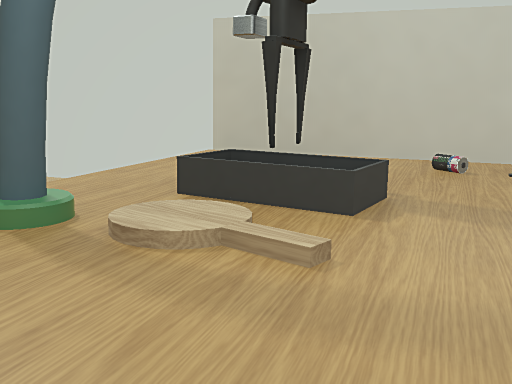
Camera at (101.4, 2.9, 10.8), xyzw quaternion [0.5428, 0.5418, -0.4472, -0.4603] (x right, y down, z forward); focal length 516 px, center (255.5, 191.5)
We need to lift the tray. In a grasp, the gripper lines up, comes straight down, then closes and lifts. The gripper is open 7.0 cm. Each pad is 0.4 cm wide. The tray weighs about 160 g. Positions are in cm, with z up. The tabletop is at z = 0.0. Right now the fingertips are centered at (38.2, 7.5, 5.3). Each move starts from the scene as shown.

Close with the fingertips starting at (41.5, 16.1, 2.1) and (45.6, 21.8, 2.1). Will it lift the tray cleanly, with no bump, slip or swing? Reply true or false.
false

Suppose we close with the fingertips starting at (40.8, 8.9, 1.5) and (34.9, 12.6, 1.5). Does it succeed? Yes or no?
Yes

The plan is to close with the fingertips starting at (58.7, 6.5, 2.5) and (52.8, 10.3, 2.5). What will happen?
A finger hits the tray on the way in.

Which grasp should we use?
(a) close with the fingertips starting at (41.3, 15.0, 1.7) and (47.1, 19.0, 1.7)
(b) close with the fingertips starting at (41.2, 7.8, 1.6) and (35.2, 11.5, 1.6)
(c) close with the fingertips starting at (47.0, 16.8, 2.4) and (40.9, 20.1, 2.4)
(b)

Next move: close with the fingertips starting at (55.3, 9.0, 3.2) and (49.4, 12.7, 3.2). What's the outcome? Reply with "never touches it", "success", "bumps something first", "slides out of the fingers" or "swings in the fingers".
success

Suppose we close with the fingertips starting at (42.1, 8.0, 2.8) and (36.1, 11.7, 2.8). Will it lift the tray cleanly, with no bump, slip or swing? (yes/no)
yes

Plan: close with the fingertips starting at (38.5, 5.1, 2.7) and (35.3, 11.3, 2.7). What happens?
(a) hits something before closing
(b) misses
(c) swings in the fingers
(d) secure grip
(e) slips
c

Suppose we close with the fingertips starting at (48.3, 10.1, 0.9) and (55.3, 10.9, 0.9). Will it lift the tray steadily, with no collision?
No

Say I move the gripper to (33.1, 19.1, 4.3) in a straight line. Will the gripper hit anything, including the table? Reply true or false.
false

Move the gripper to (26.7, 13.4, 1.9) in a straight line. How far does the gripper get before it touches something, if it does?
About 4.0 cm
